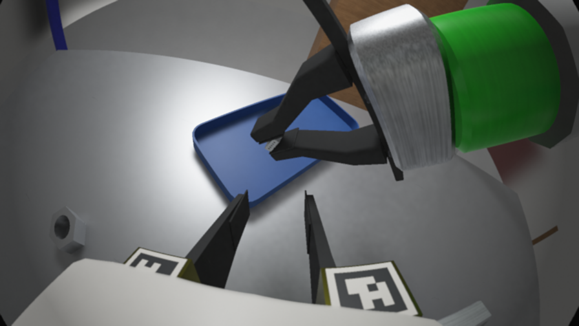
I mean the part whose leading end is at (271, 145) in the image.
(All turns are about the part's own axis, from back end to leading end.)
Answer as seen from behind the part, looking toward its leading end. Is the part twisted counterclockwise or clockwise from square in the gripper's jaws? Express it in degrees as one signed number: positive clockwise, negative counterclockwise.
+25

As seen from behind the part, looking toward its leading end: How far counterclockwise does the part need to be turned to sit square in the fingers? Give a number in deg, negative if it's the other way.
+25

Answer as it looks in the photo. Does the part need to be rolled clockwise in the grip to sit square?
yes
